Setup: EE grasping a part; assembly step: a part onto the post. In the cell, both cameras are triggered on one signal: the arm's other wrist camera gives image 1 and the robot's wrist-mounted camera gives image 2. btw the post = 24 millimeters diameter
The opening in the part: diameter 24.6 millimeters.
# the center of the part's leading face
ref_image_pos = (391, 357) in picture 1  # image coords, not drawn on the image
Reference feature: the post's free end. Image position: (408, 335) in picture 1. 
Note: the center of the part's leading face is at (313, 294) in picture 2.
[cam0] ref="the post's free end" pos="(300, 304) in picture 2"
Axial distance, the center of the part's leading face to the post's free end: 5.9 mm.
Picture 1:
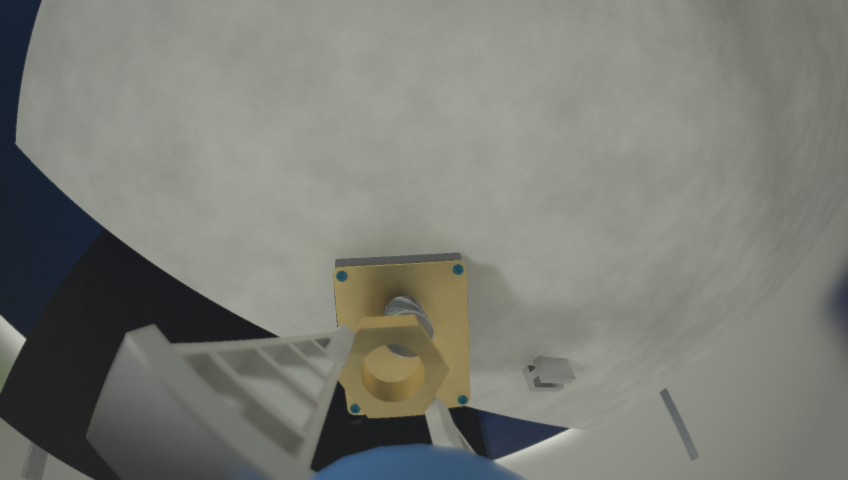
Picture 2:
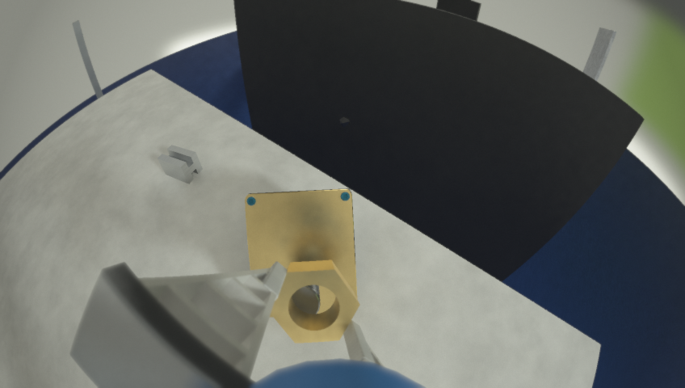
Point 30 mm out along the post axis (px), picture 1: (414, 356)
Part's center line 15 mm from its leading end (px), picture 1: (392, 369)
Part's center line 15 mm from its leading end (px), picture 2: (313, 304)
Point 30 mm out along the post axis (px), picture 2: (297, 327)
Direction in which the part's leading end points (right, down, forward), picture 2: [-0.11, 0.05, 0.99]
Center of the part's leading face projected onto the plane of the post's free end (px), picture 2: (313, 290)
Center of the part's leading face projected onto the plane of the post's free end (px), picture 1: (391, 353)

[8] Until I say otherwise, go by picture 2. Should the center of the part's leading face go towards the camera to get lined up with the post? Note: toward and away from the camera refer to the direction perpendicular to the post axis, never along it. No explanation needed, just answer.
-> No

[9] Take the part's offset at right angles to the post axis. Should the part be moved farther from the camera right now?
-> Yes

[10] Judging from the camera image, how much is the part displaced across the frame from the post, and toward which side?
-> 7.3 mm toward the right

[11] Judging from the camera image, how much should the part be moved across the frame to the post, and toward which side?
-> 7.3 mm toward the left

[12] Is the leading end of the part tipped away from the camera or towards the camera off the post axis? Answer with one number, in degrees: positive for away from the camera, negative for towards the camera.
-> 0
